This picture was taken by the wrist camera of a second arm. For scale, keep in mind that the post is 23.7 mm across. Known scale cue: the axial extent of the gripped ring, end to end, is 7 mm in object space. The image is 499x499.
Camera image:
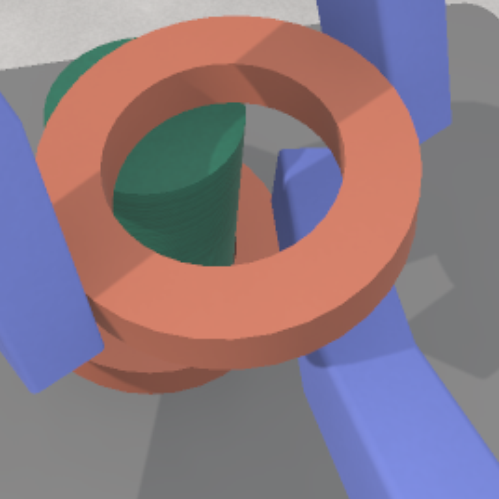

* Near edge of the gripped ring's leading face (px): (231, 371)
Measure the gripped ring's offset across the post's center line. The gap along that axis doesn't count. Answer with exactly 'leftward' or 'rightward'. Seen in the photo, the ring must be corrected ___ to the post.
leftward
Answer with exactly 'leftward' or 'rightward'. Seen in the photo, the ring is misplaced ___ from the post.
rightward
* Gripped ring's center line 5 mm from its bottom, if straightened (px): (228, 165)
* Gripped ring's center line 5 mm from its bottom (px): (221, 167)
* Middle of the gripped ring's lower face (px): (226, 194)
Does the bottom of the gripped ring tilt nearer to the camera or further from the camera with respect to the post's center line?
Further
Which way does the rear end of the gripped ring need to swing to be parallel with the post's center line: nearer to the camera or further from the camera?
Further
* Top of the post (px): (144, 110)
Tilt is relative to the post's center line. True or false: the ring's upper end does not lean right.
true
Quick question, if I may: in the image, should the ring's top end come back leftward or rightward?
It should come back 7° rightward.
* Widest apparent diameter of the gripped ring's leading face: 369 px
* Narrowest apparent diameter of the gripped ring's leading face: 313 px
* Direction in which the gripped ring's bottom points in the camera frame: [0.18, 0.64, 0.74]
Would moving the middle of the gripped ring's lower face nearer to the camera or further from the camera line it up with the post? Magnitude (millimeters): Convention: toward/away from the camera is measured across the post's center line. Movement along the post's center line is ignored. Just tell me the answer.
13.4 mm further
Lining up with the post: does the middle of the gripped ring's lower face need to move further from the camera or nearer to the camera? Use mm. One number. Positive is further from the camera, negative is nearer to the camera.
13.4
